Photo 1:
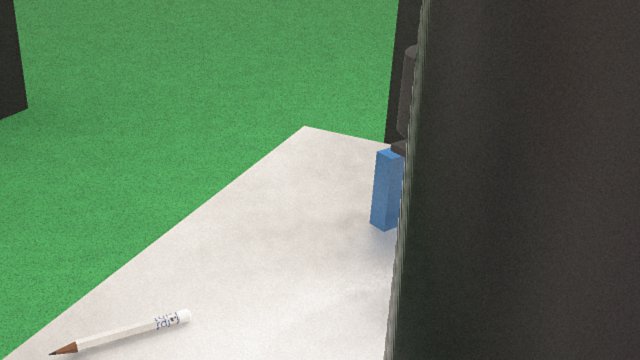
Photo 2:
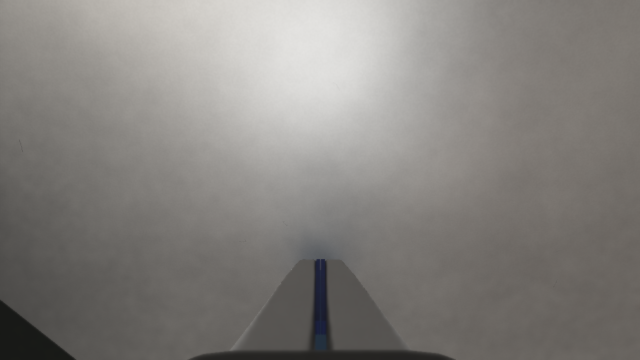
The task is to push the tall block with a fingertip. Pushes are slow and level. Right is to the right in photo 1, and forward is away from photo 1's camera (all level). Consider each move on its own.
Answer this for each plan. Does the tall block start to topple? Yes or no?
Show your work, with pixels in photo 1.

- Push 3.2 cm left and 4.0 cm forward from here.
Center of mass: (391, 188)
Path: (438, 200) to (391, 175)
The push is 4.3 cm up, and the edge of the base is 0.9 cm past the center of mass.
Tipping takes table friction over about 0.2, and most tables have more.
Answer: Yes

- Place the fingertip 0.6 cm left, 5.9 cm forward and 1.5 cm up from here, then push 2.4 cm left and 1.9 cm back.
Center of mass: (391, 188)
Path: (423, 150) to (397, 158)
The push is 5.8 cm up, and the edge of the base is 1.3 cm past the center of mass.
Tipping takes table friction over about 0.2, and most tables have more.
Answer: Yes
